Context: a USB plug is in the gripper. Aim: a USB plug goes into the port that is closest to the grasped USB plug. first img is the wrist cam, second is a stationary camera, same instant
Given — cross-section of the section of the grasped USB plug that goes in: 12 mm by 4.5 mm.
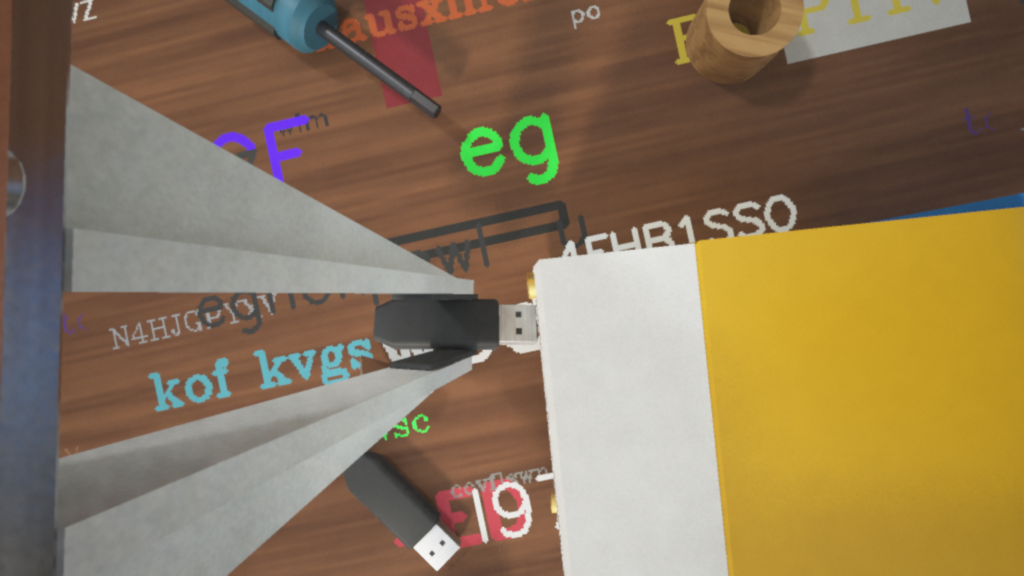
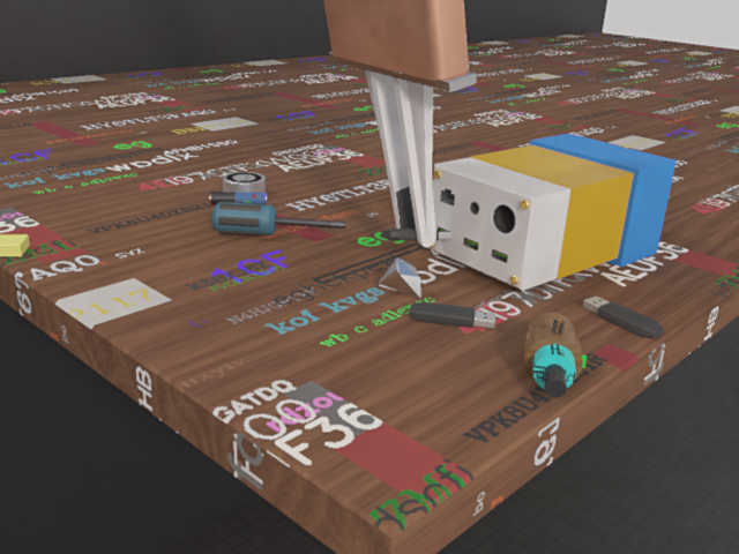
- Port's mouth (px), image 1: (537, 317)
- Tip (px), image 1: (535, 324)
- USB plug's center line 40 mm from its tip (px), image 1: (406, 323)
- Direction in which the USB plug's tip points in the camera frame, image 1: [0.99, 0.02, 0.13]
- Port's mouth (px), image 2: (444, 232)
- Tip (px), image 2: (445, 235)
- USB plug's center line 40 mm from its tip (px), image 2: (397, 234)
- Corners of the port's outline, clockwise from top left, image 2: (438, 226), (451, 232), (450, 239), (437, 233)
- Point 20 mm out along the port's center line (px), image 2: (422, 238)
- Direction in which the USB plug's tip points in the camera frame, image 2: [0.82, -0.01, 0.58]
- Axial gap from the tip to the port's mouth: 0.8 mm
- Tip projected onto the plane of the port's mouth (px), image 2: (446, 235)
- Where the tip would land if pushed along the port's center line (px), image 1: (538, 324)
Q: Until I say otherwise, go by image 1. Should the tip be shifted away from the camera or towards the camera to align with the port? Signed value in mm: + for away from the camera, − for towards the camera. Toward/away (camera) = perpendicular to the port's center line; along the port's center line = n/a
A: -1.2
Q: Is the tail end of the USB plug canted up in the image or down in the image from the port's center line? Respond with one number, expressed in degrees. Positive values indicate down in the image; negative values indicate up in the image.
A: -6
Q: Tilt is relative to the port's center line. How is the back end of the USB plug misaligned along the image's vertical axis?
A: Tilted up
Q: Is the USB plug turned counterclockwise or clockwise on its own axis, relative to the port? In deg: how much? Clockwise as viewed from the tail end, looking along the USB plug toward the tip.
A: Counterclockwise, 18°
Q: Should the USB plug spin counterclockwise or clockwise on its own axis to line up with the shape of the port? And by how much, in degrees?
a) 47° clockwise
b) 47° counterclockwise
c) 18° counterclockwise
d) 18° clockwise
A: d
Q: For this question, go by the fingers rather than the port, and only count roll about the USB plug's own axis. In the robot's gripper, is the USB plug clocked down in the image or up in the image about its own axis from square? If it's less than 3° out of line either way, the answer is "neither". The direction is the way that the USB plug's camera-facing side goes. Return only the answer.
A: Up
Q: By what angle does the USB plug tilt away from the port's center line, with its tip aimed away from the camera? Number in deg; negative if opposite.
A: 11
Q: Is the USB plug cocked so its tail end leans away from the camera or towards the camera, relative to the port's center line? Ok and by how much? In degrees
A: Towards, 11°
